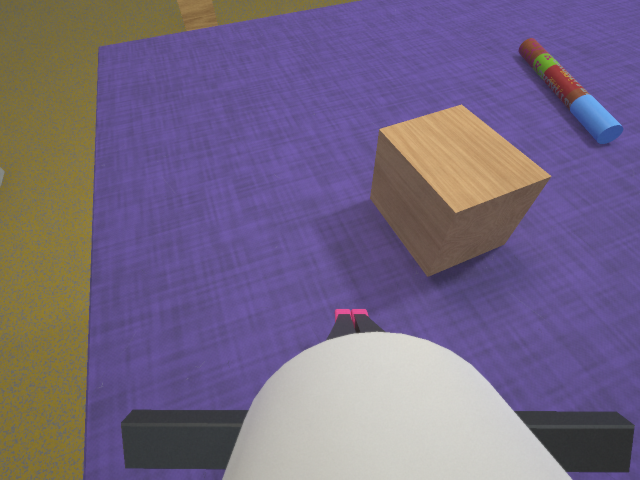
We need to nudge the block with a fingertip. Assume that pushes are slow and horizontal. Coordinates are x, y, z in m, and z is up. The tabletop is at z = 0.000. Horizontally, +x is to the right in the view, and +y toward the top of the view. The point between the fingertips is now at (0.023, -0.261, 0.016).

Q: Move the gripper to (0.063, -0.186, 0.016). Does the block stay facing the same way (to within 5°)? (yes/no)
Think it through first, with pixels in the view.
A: The push goes from (350, 322) to (411, 203).
In the view, it goes mostly up.
The center of mass is at (444, 189). Projected to the push's height, it's at (439, 202).
The push's line passes left of the center of mass.
Pushing up, left of the center of mass, turns it clockwise.
Answer: no

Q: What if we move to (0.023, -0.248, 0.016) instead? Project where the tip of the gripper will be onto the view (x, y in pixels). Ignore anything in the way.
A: (349, 297)
